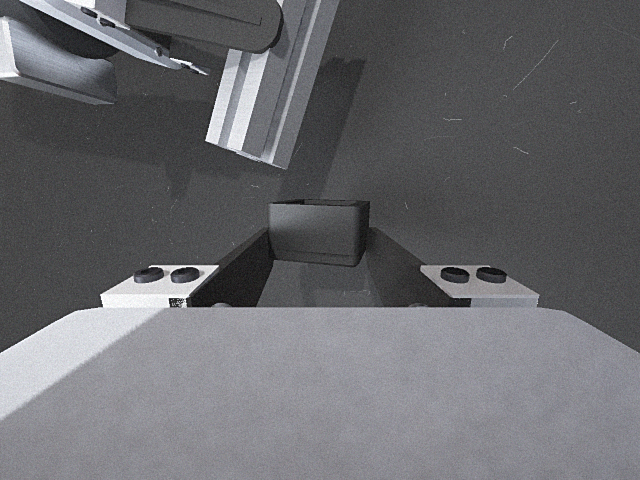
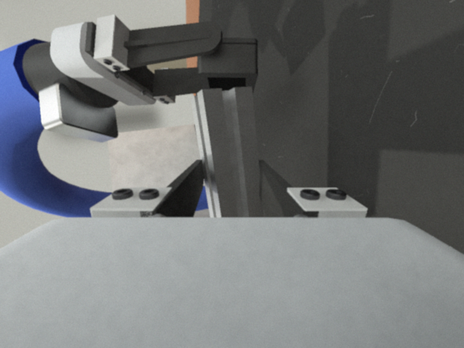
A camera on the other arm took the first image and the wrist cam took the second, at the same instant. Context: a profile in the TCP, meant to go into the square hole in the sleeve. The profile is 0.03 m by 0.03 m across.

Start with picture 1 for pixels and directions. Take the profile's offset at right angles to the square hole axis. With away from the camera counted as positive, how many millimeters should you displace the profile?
-10.6 mm

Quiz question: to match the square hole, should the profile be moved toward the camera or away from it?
Toward it

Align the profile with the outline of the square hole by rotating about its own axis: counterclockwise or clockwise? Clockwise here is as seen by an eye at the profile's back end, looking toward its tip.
counterclockwise

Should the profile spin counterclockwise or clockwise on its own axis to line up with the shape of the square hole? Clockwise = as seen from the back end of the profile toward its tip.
counterclockwise

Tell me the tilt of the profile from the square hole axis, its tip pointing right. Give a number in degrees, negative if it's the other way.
-18

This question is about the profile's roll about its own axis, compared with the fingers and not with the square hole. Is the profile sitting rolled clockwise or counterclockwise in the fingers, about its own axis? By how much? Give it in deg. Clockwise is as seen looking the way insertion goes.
clockwise, 23 degrees

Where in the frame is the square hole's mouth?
(323, 202)

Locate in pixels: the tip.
(247, 155)

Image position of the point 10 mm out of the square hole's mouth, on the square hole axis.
(323, 182)

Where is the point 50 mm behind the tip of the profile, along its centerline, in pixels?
(276, 54)

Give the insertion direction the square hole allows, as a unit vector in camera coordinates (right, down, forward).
[-0.01, 0.98, 0.20]

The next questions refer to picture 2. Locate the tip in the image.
(219, 93)

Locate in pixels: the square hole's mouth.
(228, 87)

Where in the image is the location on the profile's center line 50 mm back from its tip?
(229, 170)

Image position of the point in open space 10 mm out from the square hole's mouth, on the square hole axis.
(228, 99)

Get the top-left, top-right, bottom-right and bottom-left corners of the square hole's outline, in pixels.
(207, 77), (249, 77), (245, 95), (211, 95)

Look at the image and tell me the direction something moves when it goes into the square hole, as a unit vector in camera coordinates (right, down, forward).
[0.00, -1.00, 0.03]

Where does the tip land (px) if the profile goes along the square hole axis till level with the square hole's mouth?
(219, 57)

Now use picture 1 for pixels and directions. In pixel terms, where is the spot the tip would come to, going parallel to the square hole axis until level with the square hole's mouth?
(249, 200)
